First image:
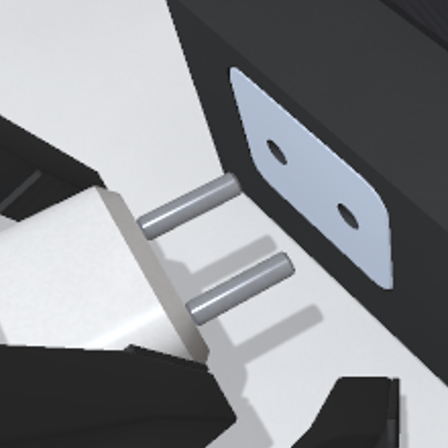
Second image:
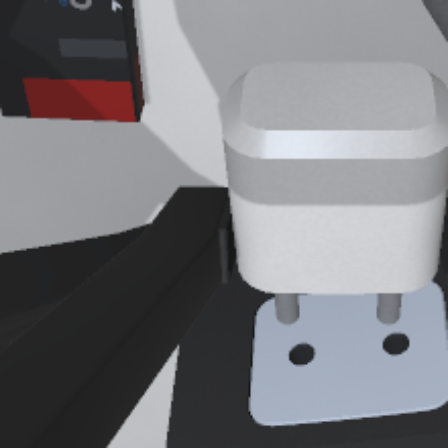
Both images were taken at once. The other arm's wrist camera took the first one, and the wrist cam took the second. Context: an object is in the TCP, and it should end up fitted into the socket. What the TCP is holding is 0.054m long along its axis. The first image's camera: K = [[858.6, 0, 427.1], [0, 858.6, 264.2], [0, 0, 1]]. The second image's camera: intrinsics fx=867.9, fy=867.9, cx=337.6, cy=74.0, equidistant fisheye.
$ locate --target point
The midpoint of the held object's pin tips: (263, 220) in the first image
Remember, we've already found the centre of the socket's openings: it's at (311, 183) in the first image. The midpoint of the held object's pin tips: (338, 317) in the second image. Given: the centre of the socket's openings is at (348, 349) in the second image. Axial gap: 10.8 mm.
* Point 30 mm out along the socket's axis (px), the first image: (168, 289)
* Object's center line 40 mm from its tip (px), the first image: (35, 339)
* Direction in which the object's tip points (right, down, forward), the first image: [0.84, -0.48, 0.26]
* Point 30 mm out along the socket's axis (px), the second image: (316, 254)
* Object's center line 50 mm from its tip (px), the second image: (338, 113)
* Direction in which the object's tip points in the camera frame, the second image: [0.00, 0.80, 0.60]
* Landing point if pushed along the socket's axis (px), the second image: (348, 348)
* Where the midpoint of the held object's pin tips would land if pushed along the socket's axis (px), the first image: (311, 184)

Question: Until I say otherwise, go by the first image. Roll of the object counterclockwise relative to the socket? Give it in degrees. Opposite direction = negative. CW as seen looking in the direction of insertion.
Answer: 0

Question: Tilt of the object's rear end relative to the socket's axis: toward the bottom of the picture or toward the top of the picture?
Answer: Up

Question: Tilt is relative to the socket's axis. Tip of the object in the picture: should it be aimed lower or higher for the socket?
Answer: higher

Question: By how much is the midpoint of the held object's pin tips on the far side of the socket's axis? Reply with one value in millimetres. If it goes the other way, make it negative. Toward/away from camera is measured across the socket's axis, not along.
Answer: 0

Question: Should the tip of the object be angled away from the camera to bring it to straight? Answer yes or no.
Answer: yes

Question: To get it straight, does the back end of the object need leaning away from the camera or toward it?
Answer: Toward the camera
